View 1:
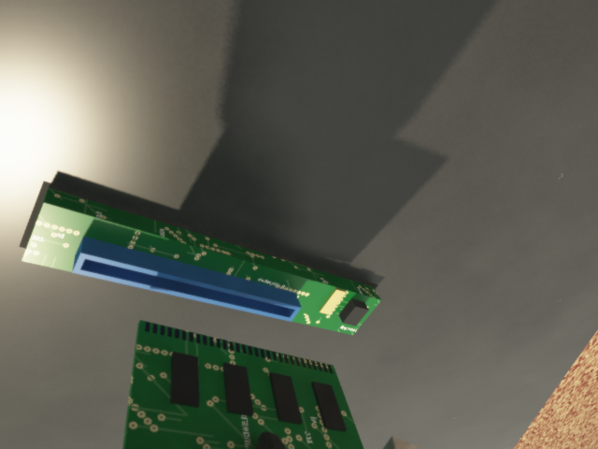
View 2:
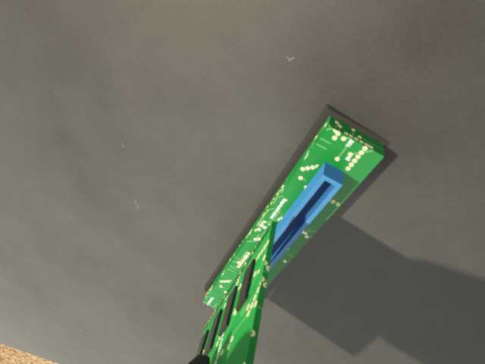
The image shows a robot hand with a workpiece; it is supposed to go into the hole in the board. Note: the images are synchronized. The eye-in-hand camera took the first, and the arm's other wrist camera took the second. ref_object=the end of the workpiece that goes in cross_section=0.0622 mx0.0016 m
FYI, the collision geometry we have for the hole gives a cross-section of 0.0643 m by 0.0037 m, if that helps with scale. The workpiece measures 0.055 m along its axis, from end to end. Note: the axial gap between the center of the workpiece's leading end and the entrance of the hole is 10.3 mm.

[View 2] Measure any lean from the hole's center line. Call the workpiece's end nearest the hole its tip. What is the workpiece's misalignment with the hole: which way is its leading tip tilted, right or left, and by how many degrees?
Left, 3.6 degrees

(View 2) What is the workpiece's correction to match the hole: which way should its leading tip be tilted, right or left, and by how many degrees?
Right, 3.6 degrees

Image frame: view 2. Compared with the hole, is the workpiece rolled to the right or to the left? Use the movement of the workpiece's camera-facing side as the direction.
Left

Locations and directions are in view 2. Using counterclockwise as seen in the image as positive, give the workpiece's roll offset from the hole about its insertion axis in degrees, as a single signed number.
1.8

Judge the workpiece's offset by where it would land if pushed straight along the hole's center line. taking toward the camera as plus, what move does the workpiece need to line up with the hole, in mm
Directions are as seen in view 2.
+13.8 mm

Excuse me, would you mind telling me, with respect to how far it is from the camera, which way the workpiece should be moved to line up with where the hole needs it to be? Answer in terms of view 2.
Nearer the camera

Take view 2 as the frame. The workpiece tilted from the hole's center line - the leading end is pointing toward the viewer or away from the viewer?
Away

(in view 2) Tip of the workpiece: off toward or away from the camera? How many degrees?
Away, 5.2°
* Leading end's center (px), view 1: [244, 346]
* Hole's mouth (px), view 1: [200, 292]
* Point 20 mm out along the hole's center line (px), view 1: [209, 346]
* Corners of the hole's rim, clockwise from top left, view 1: [85, 258], [295, 309], [289, 317], [80, 269]
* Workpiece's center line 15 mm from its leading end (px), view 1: [251, 387]
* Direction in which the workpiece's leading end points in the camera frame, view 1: [-0.21, -0.50, 0.84]
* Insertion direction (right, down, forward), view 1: [-0.28, -0.56, 0.78]
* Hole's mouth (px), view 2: [280, 243]
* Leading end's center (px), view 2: [237, 279]
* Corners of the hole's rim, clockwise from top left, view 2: [324, 180], [335, 186], [249, 288], [241, 284]
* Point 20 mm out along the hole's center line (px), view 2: [269, 288]
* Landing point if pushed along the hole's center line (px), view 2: [244, 257]
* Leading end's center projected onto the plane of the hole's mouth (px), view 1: [238, 320]
